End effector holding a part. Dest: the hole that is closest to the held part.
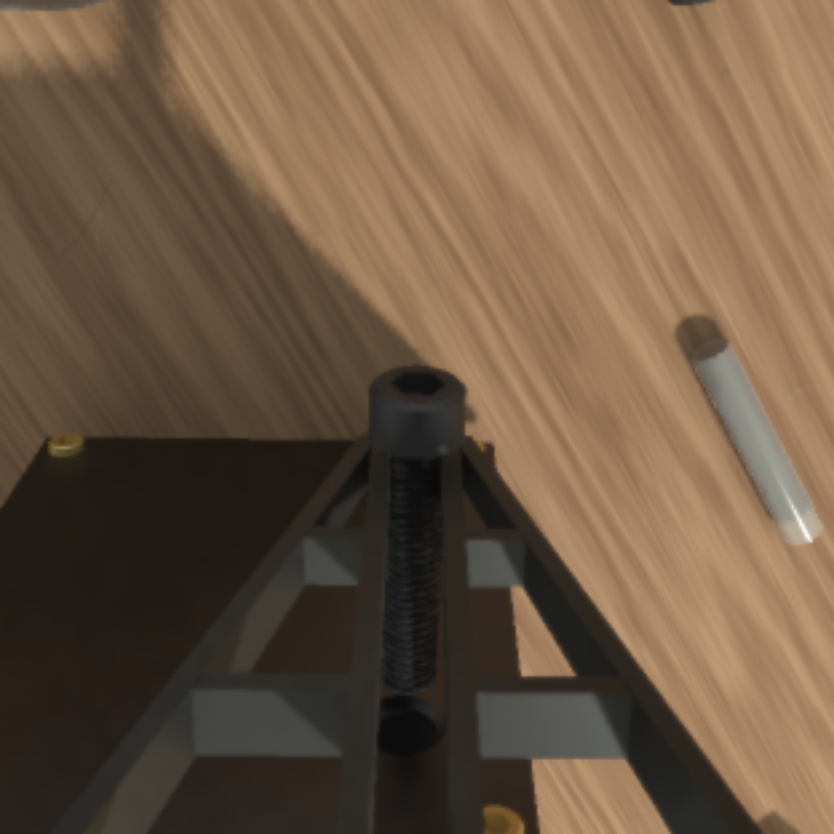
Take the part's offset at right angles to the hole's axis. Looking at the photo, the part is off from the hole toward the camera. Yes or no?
No

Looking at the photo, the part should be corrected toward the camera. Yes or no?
Yes

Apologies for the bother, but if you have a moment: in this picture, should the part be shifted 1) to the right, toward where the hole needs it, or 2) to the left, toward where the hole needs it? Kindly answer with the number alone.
2

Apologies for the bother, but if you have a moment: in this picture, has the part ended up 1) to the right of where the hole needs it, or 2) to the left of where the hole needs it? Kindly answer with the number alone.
1

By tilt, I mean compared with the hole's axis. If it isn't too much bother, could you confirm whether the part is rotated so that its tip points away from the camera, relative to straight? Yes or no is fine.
Yes
